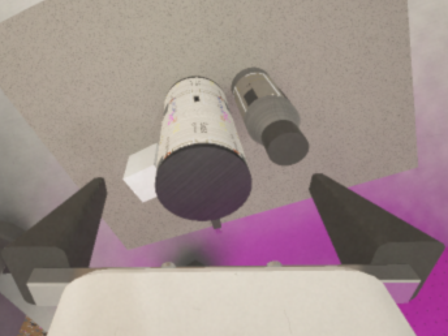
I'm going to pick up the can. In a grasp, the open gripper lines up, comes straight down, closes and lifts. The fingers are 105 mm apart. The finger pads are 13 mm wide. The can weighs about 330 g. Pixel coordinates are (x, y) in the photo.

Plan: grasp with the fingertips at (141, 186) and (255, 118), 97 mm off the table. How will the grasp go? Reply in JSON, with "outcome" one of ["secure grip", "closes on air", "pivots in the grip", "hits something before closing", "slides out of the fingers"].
{"outcome": "secure grip"}
